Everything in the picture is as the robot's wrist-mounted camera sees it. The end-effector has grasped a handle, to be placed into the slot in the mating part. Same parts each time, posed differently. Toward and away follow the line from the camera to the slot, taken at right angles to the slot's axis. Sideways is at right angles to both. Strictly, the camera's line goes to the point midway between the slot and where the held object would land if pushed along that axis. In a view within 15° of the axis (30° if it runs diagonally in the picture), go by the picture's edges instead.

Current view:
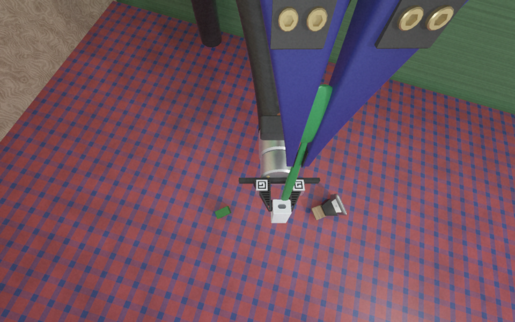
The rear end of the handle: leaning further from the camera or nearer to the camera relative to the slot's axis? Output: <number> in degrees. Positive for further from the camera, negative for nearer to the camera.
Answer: 0
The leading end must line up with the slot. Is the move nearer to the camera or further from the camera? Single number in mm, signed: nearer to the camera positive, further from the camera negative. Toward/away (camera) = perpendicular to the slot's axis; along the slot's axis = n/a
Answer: 0.0
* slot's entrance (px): (281, 206)

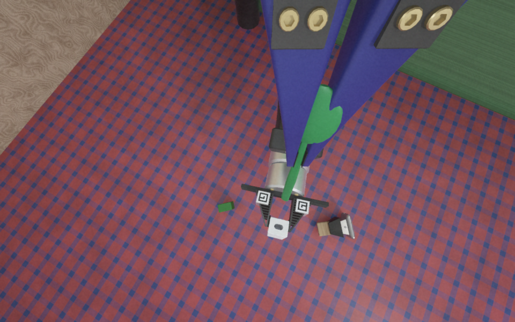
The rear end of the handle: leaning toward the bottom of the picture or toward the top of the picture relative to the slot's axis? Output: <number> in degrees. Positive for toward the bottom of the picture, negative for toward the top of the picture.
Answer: -5
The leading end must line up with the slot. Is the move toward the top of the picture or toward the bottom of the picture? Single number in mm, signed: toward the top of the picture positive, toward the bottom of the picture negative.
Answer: -28.4
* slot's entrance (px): (278, 226)

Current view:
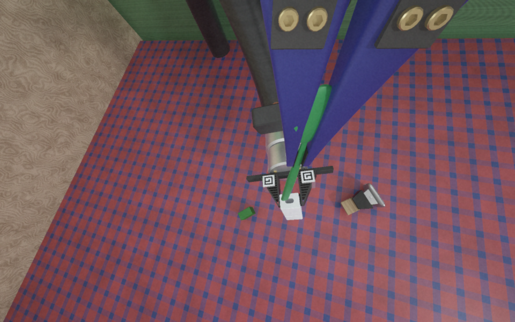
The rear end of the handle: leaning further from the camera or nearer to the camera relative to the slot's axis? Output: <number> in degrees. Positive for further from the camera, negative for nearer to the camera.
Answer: -5
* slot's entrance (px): (289, 200)

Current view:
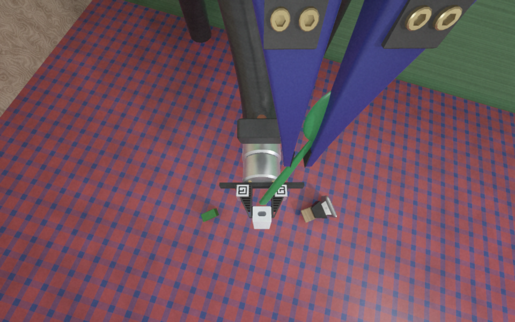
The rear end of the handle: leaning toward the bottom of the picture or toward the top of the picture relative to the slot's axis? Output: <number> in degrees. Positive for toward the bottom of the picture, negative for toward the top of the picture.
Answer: -5
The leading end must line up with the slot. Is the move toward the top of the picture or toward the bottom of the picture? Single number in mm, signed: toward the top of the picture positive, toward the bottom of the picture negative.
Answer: -5.5
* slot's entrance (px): (261, 213)

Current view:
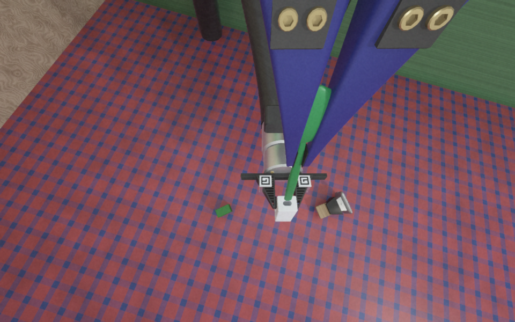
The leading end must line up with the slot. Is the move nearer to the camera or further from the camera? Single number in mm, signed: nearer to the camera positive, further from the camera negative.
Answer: +0.7
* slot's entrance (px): (287, 203)

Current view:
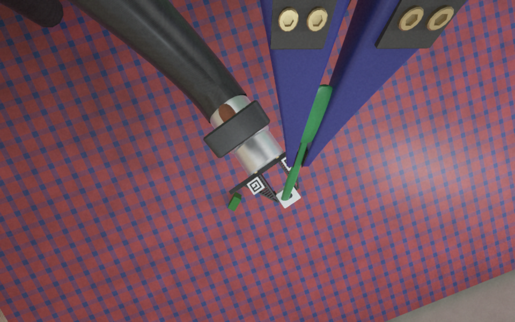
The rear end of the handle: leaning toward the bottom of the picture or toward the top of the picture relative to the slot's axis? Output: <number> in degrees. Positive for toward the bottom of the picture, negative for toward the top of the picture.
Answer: -27
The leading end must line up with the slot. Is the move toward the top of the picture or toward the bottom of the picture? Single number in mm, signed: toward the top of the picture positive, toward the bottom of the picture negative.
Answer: +3.8
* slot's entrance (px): (288, 196)

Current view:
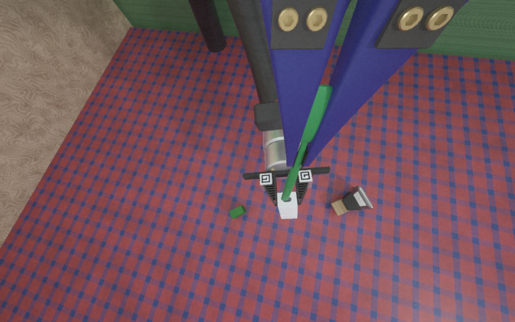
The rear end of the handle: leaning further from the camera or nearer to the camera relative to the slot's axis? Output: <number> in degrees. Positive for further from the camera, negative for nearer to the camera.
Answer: -1
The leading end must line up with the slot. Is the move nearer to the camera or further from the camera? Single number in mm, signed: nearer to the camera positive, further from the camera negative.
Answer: -2.3
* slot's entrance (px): (286, 199)

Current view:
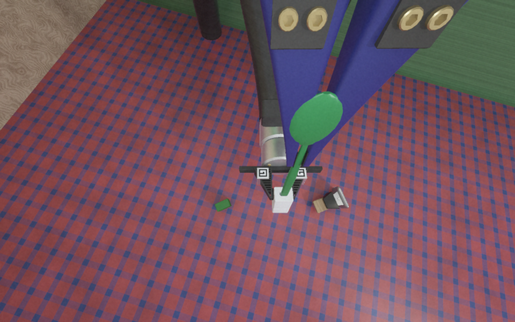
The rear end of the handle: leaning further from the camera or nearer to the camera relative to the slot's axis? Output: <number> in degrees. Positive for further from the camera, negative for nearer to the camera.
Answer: -4
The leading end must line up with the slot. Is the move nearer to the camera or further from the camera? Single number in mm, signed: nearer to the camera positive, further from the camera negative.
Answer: -6.3
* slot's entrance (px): (283, 193)
